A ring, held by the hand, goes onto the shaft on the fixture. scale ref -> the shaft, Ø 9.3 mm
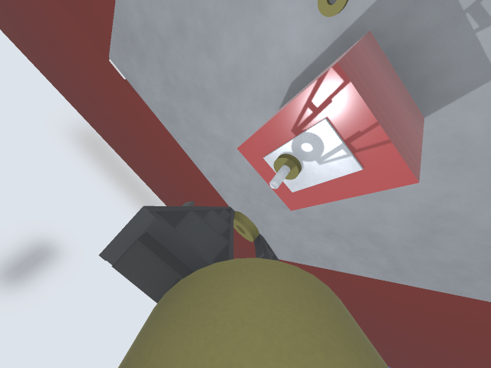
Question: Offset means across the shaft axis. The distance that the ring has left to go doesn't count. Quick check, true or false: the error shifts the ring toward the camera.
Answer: False
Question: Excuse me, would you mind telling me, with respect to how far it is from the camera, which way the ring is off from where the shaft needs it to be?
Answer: Too far from the camera
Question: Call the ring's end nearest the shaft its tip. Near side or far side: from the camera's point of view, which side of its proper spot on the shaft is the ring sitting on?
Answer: Far side
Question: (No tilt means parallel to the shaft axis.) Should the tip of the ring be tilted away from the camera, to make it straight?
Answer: Yes
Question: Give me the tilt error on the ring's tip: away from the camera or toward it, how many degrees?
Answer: Toward the camera, 9.0°
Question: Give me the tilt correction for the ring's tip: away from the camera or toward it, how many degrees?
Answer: Away from the camera, 9.0°
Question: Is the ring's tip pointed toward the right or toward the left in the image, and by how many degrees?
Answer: Toward the right, 6.7°
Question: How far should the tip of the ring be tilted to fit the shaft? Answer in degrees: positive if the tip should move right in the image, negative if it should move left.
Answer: -6.7°
